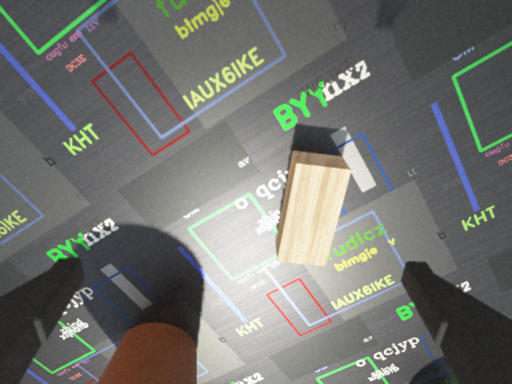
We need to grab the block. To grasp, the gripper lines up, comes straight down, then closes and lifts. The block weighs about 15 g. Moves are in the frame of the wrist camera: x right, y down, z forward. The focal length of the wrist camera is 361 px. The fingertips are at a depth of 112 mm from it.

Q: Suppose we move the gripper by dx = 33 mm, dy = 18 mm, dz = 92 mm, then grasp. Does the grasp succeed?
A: No.

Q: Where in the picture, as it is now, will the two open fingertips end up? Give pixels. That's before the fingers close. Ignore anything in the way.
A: (220, 266) and (394, 268)

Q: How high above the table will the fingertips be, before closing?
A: 7 mm
